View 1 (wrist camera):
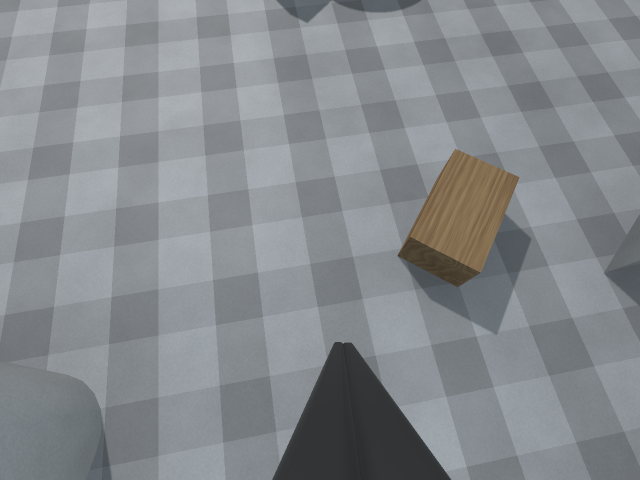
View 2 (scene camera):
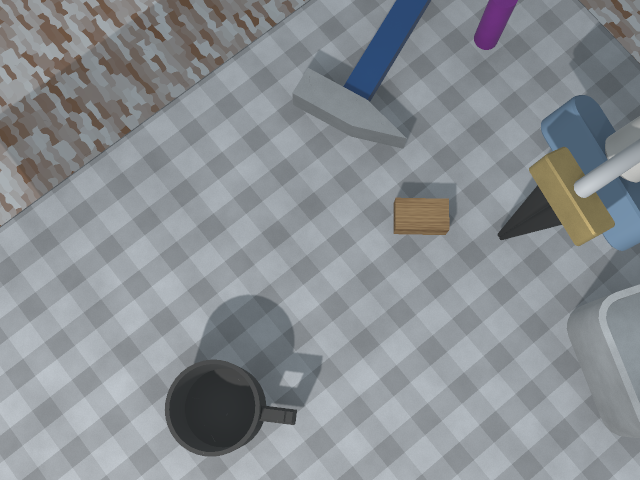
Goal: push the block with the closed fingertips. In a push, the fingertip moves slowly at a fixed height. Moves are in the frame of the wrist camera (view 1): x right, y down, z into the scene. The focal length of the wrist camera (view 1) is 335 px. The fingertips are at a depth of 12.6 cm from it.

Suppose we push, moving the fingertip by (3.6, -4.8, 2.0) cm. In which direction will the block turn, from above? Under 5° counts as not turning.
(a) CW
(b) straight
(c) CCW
a
